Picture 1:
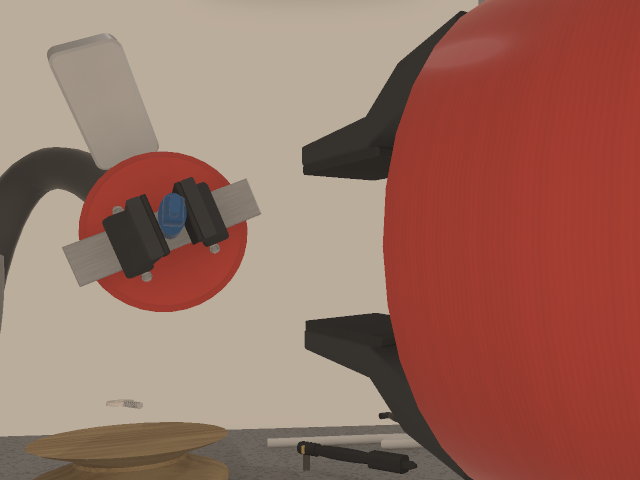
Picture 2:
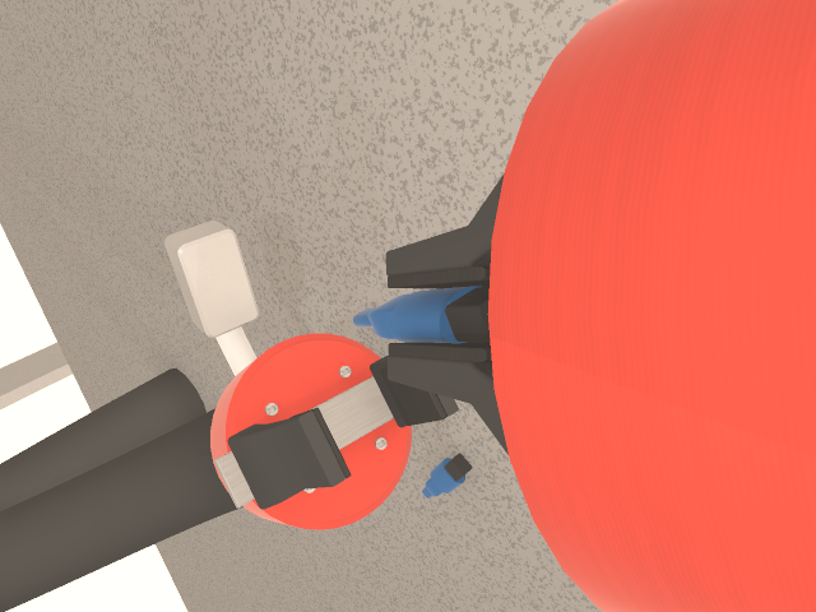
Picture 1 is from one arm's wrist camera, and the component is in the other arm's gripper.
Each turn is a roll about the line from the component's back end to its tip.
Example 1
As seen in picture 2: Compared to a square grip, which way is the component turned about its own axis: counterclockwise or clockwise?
counterclockwise

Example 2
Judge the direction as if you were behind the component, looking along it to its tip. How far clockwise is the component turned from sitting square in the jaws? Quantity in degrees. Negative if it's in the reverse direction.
-25

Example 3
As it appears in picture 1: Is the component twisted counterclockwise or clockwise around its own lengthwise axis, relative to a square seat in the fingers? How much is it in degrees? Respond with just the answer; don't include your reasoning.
25° clockwise
